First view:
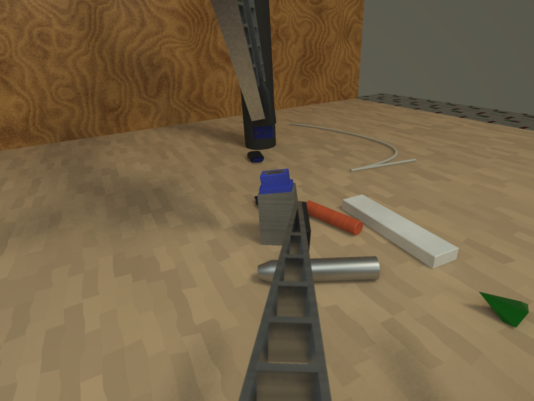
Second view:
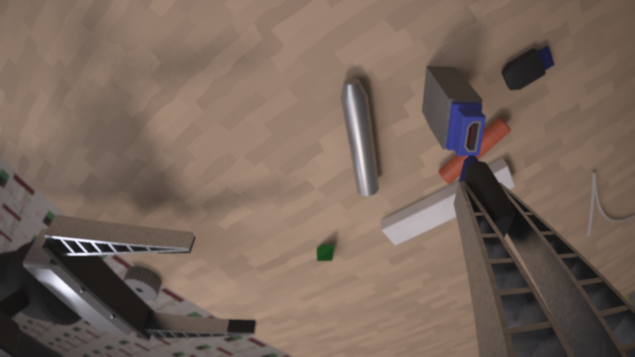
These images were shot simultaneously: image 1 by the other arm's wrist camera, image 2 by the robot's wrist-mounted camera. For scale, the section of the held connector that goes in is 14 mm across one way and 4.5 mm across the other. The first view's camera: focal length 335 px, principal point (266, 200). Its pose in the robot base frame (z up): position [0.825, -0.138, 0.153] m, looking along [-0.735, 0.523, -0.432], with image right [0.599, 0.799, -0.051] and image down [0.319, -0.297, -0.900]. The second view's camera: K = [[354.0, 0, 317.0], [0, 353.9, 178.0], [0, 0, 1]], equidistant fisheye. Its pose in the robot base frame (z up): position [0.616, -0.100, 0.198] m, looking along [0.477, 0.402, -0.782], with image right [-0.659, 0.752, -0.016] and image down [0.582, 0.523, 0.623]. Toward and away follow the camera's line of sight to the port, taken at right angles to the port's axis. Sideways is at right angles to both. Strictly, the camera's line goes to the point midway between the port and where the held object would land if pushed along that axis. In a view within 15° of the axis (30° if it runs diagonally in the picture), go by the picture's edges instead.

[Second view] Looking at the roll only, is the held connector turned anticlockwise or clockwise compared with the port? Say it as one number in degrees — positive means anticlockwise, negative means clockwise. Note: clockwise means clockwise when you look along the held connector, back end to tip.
-3
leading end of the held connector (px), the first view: (263, 137)
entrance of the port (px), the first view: (274, 172)
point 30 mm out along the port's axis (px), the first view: (268, 134)
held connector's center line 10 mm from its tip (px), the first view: (261, 123)
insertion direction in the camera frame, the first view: [0.16, 0.90, 0.41]
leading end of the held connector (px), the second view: (466, 170)
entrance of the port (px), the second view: (472, 136)
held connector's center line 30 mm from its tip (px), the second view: (492, 219)
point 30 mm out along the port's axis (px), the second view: (496, 169)
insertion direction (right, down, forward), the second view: [0.02, -0.53, 0.84]
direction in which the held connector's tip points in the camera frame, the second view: [0.04, -0.56, 0.83]
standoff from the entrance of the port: 31 mm
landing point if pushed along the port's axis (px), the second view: (444, 135)
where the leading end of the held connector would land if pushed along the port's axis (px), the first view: (270, 179)
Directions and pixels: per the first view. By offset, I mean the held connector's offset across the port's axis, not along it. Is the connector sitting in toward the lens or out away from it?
in
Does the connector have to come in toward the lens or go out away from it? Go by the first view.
out
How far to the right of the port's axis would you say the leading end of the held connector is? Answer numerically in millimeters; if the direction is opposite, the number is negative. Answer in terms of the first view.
-4
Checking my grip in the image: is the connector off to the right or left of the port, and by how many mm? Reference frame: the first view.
Left, 4 mm
